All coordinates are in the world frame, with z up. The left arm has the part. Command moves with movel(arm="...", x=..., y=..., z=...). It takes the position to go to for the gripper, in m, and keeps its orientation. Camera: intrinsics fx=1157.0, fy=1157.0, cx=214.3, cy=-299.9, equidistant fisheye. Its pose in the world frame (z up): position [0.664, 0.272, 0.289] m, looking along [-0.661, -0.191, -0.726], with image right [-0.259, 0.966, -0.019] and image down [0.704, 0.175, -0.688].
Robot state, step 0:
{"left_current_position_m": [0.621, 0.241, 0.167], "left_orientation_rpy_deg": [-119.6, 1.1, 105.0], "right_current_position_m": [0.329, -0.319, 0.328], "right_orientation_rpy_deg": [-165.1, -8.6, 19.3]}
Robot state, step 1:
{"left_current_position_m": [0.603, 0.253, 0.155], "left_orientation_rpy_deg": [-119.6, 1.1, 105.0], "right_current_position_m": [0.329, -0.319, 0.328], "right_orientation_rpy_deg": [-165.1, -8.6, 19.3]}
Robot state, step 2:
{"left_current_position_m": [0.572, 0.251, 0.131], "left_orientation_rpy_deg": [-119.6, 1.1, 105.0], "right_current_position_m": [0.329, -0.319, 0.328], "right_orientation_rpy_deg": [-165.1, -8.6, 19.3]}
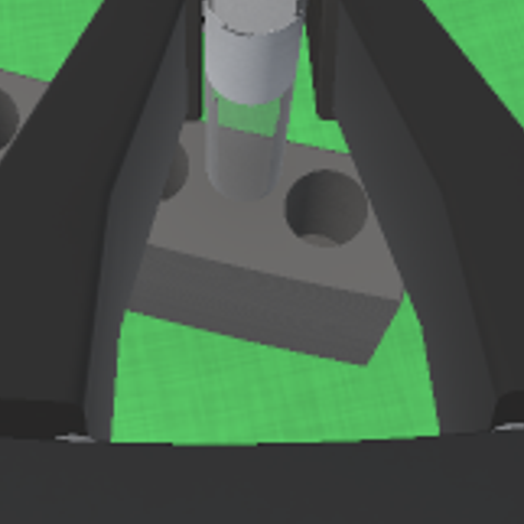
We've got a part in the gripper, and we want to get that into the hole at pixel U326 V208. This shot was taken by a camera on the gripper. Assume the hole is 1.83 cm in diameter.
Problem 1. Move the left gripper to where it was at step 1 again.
movel(arm="left", x=0.603, y=0.253, z=0.155)

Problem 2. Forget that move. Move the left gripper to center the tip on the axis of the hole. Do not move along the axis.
movel(arm="left", x=0.575, y=0.270, z=0.131)
